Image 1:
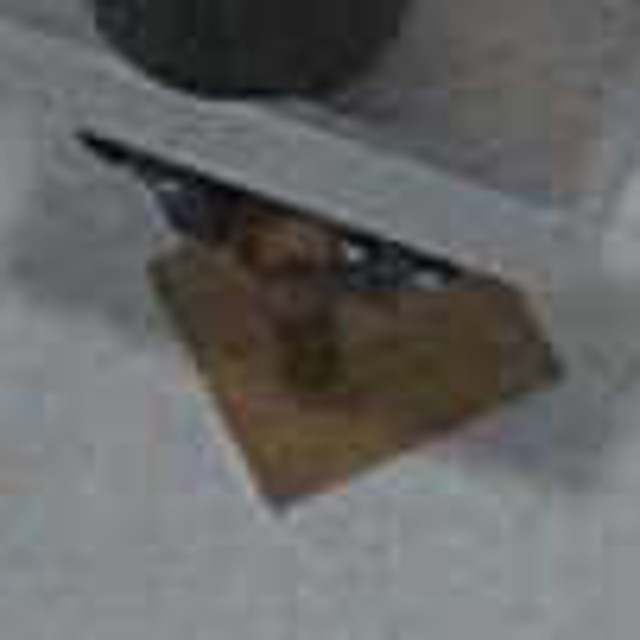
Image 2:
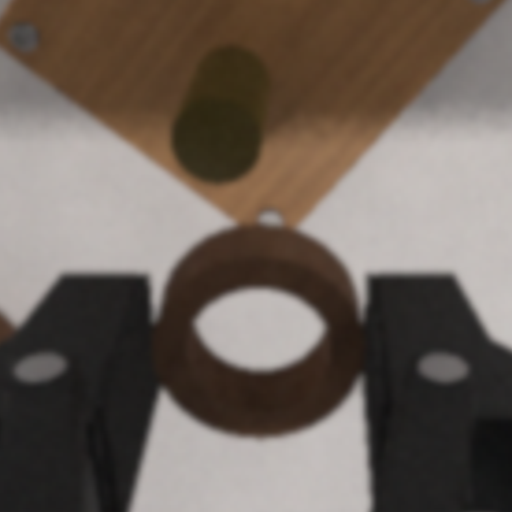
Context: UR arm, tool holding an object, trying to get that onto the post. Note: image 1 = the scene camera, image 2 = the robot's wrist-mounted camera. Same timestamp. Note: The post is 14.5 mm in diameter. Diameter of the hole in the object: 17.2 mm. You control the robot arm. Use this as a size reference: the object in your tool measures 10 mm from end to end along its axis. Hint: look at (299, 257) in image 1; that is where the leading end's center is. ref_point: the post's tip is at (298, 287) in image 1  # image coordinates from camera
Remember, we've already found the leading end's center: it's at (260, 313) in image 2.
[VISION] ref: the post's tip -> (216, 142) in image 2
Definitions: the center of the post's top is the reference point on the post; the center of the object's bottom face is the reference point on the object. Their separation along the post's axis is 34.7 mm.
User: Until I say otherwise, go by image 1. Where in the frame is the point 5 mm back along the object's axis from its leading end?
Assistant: (297, 244)
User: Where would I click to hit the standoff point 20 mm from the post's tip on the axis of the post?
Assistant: (289, 238)
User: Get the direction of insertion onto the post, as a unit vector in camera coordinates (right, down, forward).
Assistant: [0.00, 0.43, 0.90]
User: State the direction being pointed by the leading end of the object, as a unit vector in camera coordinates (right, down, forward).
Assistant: [-0.04, 0.44, 0.90]
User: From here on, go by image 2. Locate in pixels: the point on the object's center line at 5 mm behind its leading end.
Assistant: (260, 332)
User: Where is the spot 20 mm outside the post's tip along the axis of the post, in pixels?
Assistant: (202, 192)
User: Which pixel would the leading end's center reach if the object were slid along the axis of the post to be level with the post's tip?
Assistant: (271, 204)
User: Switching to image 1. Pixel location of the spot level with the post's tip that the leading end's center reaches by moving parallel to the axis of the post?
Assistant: (314, 343)
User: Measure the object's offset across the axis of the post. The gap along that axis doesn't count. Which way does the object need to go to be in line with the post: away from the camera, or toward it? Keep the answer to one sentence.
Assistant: It needs to go away from the camera.
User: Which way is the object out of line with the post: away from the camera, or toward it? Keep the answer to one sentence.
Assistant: It is out of line toward the camera.
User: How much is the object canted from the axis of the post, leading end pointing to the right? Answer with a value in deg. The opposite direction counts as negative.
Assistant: -2.5
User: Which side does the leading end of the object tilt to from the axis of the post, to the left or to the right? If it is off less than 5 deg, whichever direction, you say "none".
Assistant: none
